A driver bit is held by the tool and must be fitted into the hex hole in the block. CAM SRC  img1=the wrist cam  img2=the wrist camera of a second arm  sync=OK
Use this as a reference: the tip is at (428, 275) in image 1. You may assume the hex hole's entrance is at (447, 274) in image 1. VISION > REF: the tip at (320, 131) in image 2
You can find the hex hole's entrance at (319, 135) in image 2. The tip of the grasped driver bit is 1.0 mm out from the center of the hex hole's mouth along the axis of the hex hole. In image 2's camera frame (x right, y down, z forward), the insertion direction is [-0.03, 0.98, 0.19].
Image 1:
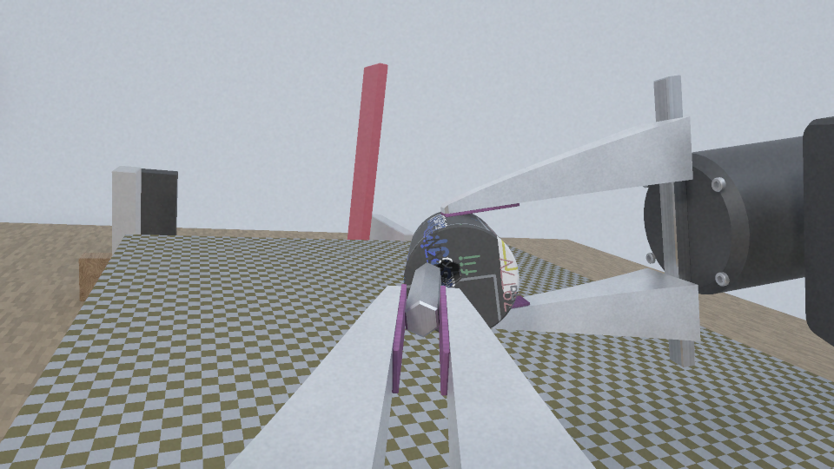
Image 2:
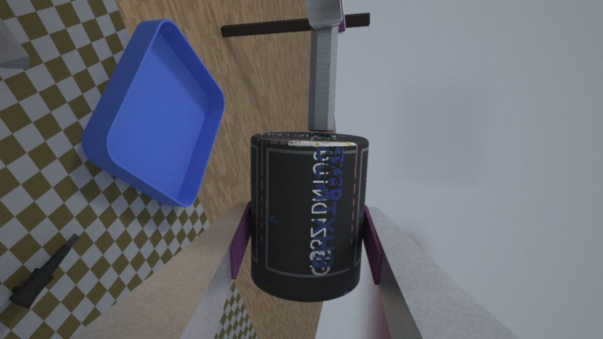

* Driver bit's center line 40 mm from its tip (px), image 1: (421, 319)
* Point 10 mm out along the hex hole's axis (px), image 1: (448, 282)
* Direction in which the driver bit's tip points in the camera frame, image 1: [0.06, -0.16, 0.99]
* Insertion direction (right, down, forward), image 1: [0.02, -0.16, 0.99]
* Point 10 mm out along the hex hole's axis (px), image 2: (320, 104)
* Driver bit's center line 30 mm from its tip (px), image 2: (324, 39)
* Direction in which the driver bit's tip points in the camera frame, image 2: [-0.03, 0.99, 0.15]
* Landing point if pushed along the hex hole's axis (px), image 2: (320, 134)
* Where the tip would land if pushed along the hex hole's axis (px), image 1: (428, 274)
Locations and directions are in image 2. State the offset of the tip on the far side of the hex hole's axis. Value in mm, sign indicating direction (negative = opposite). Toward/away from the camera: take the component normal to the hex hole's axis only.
+6.0
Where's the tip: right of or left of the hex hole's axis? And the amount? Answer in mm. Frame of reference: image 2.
Right, 0.3 mm
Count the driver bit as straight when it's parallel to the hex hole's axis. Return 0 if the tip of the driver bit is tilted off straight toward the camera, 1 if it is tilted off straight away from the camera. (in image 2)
0
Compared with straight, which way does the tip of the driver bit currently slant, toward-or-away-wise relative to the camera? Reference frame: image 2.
Toward the camera
